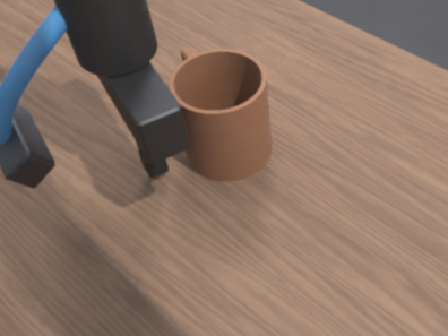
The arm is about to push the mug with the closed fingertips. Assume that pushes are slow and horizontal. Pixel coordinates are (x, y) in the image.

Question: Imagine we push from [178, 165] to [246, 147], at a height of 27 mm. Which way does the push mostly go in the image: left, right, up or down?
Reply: right

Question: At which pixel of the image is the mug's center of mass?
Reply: [221, 117]

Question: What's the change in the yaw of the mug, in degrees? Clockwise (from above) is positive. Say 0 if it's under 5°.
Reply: -41
